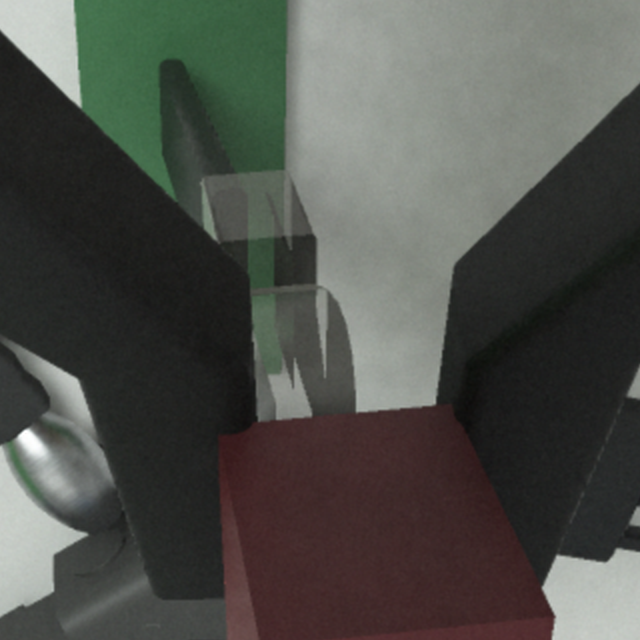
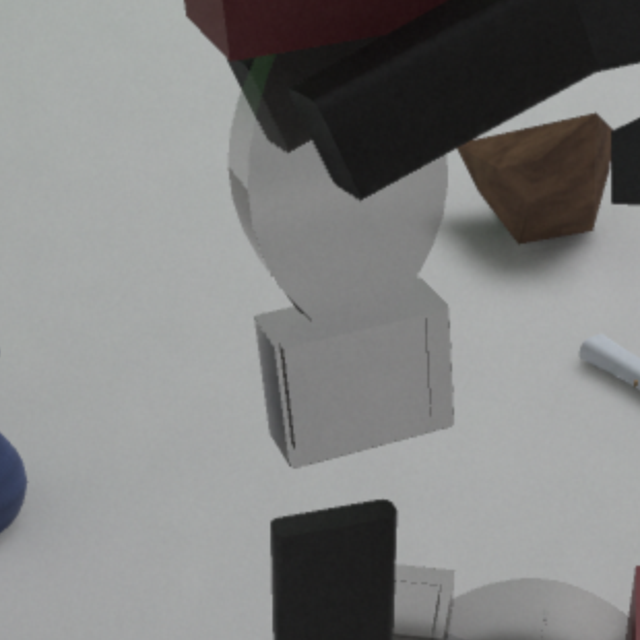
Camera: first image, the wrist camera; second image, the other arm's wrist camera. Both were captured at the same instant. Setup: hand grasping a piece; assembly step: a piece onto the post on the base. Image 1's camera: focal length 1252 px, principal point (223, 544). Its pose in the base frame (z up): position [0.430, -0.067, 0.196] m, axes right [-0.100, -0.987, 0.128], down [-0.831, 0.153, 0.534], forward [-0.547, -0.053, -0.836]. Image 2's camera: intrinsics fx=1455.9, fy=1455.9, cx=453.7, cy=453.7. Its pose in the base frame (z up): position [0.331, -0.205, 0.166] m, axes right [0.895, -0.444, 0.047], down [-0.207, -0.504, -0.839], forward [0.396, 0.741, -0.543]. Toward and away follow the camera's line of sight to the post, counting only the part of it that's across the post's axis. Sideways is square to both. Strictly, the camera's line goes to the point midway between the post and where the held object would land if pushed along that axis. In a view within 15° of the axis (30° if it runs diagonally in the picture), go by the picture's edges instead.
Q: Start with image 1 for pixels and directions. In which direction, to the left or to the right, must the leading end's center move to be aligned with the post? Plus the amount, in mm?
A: 1 mm left
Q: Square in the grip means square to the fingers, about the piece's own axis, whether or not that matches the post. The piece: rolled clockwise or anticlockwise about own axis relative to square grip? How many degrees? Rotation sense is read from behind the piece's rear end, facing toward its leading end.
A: 1° clockwise
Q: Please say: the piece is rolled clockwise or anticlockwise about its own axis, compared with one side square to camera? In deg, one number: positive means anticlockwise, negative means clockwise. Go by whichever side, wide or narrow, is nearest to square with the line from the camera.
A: -13
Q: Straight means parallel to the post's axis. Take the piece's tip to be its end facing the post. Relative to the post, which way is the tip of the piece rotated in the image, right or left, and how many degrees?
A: Right, 3 degrees
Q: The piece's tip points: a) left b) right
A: b
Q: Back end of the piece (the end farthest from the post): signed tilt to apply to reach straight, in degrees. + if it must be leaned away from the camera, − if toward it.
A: -4°
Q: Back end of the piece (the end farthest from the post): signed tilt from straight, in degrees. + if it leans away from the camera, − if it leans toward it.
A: 4°
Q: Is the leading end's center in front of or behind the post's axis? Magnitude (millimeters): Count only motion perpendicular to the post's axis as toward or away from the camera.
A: 3 mm in front
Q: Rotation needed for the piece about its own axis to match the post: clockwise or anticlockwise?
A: clockwise
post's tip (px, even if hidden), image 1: (230, 258)
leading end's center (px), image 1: (248, 267)
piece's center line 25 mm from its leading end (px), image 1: (286, 400)
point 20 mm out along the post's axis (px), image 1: (258, 332)
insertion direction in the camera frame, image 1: [-0.13, -0.53, 0.84]
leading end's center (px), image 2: (362, 430)
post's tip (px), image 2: (334, 517)
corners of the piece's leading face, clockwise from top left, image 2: (268, 433), (427, 392), (456, 427), (291, 471)
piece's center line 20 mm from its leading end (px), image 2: (347, 267)
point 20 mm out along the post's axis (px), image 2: (334, 365)
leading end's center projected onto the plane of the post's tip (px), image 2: (360, 514)
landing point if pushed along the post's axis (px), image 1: (232, 229)
